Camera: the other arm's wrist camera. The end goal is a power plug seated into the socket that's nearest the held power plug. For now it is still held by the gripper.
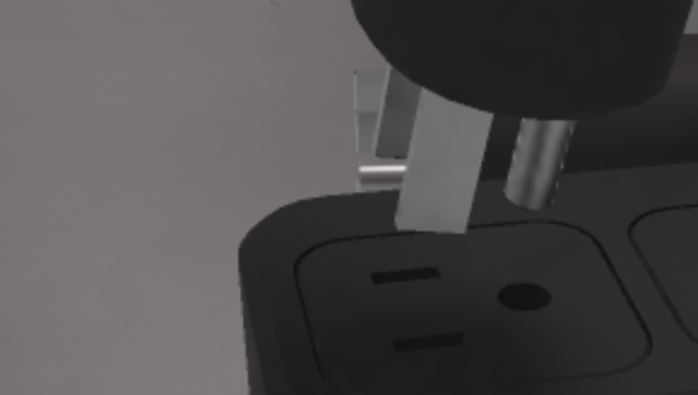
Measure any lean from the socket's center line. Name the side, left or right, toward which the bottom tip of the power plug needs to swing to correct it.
right

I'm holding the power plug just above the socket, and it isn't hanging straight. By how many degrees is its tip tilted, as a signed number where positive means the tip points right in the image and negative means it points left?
-11°

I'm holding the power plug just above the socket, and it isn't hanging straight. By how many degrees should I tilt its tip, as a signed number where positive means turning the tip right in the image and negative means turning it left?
11°

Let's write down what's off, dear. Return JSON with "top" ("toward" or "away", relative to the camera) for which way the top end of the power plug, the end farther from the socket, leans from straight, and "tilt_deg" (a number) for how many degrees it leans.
{"top": "toward", "tilt_deg": 2}

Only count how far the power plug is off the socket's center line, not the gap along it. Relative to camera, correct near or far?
Far

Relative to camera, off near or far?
Near
